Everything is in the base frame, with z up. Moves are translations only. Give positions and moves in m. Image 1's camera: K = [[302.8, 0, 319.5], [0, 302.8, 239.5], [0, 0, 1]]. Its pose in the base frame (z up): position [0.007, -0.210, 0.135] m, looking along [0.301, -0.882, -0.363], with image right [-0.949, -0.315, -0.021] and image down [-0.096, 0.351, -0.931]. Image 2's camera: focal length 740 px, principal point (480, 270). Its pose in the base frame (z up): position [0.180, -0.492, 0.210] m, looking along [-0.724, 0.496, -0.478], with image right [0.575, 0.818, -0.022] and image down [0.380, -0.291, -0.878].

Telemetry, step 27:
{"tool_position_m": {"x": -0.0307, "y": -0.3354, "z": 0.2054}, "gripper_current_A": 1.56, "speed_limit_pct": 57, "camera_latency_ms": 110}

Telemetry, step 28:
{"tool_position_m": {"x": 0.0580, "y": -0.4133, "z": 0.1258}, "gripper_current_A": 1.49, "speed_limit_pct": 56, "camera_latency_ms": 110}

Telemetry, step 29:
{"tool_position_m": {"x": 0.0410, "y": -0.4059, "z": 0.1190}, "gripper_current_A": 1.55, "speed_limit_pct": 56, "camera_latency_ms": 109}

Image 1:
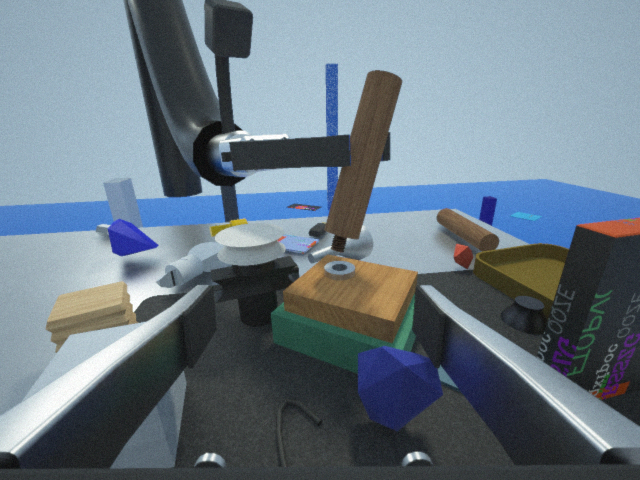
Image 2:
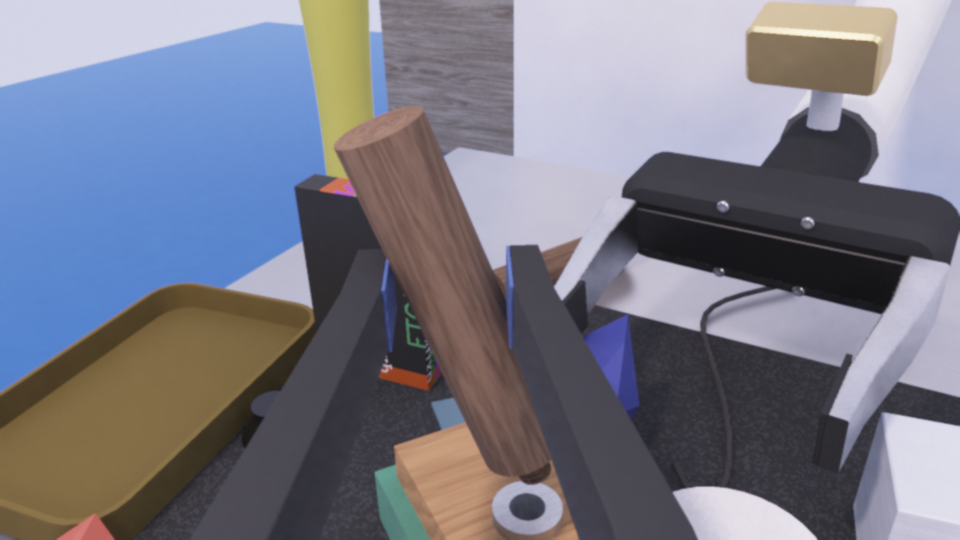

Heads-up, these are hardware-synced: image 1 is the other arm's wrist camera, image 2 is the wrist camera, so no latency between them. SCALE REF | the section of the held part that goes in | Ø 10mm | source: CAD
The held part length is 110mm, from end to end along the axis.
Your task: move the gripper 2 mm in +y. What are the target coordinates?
{"x": 0.0410, "y": -0.4039, "z": 0.1190}
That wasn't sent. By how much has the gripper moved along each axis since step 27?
{"x": 0.0717, "y": -0.0705, "z": -0.0864}
